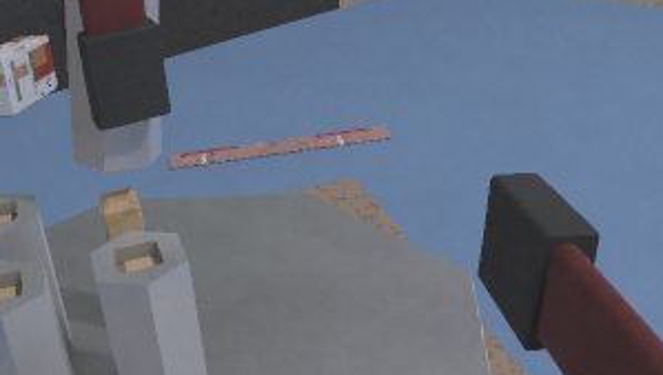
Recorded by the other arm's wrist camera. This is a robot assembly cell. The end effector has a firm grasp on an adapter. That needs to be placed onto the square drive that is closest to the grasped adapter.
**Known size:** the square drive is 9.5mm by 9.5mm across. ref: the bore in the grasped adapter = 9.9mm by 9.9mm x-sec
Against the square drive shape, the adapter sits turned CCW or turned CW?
CW
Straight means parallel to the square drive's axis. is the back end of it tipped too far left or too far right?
right
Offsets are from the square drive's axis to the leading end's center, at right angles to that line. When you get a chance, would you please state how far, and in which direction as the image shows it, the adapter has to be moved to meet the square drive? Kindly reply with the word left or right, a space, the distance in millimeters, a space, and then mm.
left 1.9 mm
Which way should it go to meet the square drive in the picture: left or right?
Left
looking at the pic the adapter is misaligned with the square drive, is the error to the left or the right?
to the right
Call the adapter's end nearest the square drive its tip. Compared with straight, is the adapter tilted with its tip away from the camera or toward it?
It's tilted with its tip toward the camera.
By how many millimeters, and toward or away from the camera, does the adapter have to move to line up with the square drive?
4.4 mm toward the camera.
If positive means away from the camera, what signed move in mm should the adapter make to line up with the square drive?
-4.4 mm
